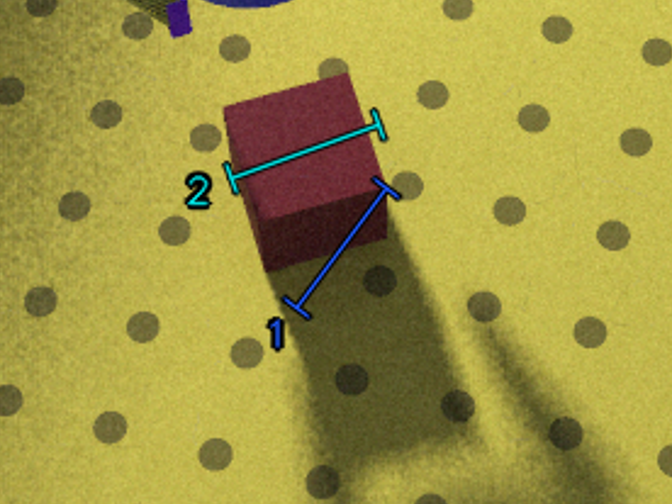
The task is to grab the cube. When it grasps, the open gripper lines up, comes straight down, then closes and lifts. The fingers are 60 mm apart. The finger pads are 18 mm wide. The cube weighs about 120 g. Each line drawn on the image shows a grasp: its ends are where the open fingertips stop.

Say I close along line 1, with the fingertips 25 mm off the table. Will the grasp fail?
Yes
